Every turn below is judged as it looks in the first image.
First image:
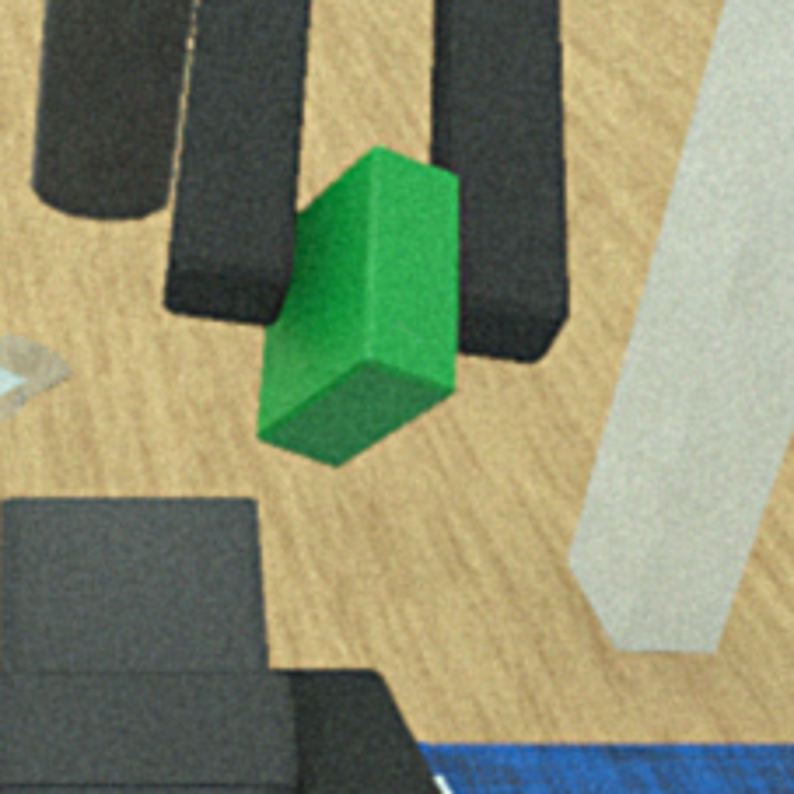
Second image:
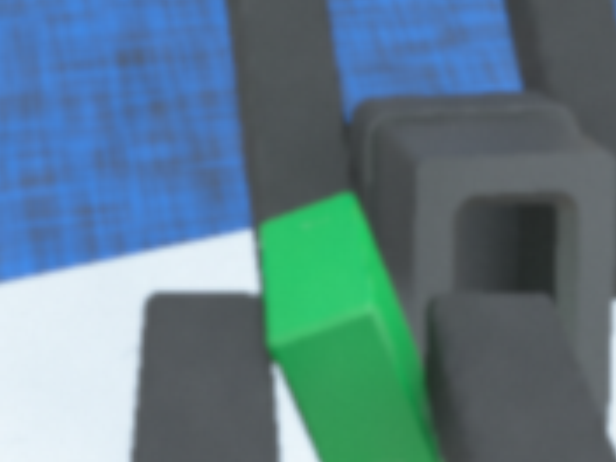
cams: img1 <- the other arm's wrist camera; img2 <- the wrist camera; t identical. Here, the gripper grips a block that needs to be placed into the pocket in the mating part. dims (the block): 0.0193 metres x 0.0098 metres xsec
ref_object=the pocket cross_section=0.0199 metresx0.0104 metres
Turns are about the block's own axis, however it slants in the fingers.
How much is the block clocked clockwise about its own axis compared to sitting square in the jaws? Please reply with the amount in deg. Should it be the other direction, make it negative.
22
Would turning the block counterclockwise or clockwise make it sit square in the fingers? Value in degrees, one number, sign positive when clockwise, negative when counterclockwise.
-22
